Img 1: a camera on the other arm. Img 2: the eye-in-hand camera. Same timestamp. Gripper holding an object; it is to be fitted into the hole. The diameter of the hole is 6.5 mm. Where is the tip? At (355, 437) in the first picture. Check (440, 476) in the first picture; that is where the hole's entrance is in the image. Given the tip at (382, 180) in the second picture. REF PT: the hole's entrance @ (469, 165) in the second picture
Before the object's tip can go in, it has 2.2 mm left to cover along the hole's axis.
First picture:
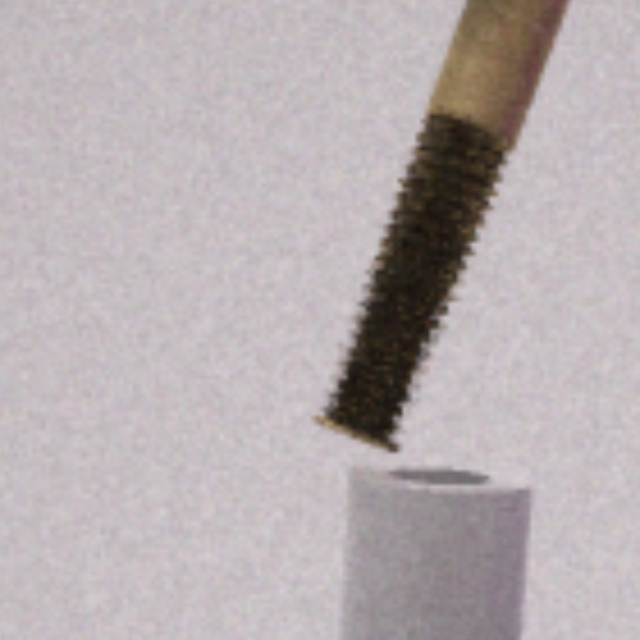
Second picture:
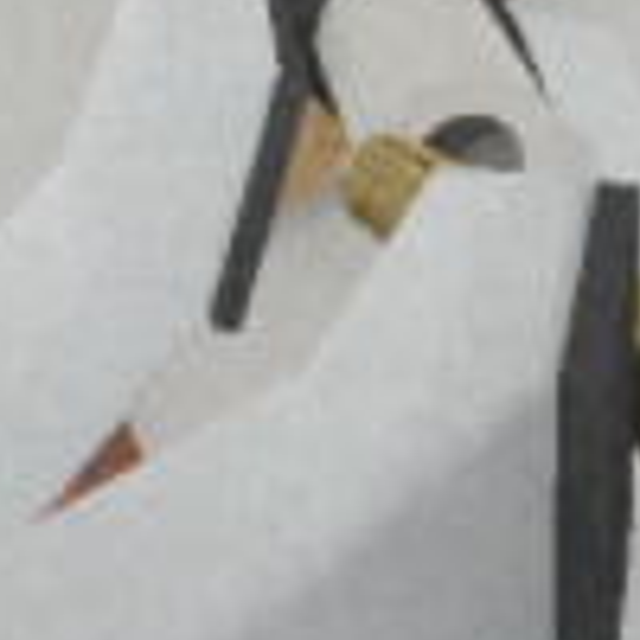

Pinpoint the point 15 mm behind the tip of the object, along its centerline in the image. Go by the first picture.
(441, 204)
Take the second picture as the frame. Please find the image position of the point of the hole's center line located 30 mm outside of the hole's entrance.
(585, 392)
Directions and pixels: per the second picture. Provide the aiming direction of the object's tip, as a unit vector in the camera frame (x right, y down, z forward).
[-0.60, -0.25, 0.76]
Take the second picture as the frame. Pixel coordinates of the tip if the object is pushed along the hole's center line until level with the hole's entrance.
(376, 166)
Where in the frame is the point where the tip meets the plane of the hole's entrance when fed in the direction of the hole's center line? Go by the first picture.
(353, 473)
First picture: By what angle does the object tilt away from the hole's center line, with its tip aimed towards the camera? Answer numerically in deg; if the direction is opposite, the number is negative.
7
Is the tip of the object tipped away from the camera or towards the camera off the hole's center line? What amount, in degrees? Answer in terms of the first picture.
7 deg towards
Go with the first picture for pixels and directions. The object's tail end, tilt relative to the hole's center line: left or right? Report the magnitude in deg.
17 deg right
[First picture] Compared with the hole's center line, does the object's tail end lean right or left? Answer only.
Right
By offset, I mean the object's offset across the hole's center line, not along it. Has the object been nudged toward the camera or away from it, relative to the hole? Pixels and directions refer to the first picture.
Toward it
